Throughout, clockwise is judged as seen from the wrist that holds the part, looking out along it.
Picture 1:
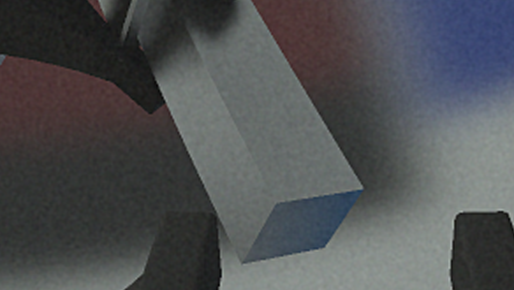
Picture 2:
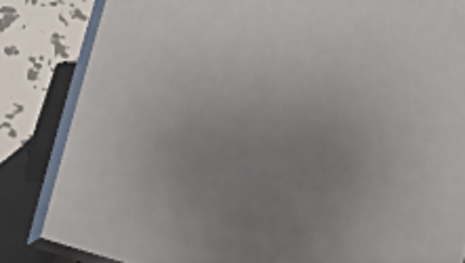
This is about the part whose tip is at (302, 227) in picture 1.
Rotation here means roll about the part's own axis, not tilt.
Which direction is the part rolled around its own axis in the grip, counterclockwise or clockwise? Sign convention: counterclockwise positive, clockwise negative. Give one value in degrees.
-14
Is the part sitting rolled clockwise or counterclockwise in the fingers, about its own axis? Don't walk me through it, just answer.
Clockwise
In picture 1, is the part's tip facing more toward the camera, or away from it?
Toward
